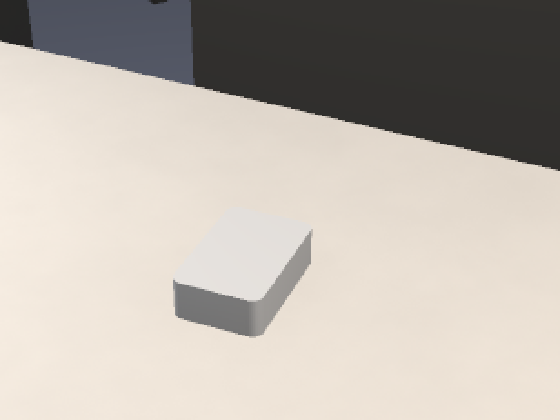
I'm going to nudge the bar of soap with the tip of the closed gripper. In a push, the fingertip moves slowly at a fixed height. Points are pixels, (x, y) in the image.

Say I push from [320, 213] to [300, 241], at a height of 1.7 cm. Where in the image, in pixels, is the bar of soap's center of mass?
[244, 269]

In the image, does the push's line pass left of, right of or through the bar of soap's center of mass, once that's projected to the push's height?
Right of it

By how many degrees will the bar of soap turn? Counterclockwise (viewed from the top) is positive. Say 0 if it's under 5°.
-10
